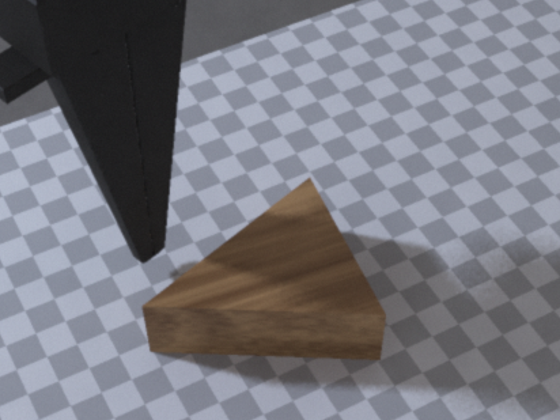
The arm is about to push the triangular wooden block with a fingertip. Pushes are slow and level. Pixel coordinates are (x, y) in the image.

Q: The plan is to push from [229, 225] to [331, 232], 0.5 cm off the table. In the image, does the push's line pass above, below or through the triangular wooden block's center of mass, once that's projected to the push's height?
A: Above it

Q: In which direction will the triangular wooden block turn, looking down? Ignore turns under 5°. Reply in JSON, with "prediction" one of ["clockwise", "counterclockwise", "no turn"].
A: {"prediction": "clockwise"}
